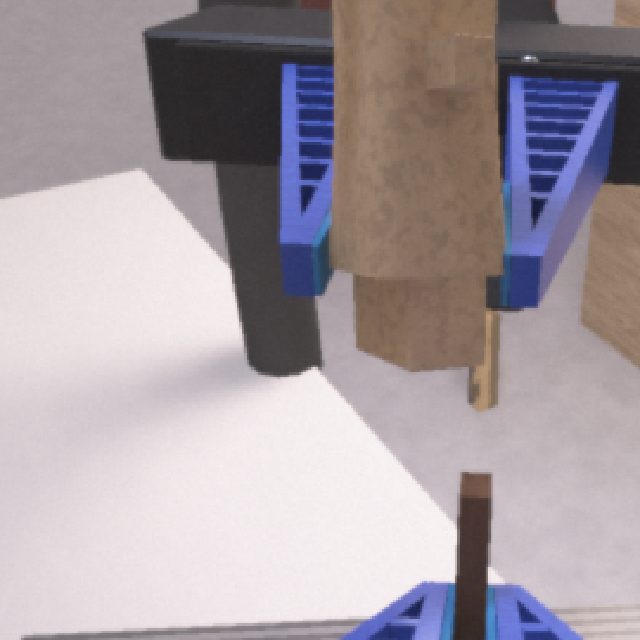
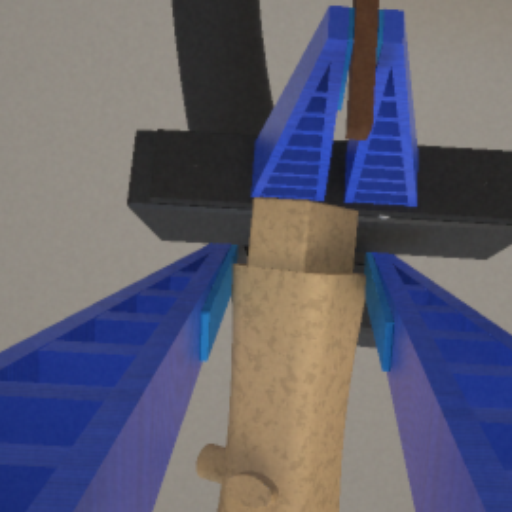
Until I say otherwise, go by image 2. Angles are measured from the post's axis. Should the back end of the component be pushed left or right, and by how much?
Right, 2°

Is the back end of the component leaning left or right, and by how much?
Left, 2°

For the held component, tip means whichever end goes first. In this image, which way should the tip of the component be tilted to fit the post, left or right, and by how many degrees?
Left, 2 degrees

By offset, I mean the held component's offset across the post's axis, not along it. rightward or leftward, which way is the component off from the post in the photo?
leftward

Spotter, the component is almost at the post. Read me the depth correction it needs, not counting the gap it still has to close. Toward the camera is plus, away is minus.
-9 mm

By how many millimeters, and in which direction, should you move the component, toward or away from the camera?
9 mm away from the camera

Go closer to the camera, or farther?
Farther.

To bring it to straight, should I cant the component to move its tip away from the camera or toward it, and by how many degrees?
Tip away from the camera, 3°
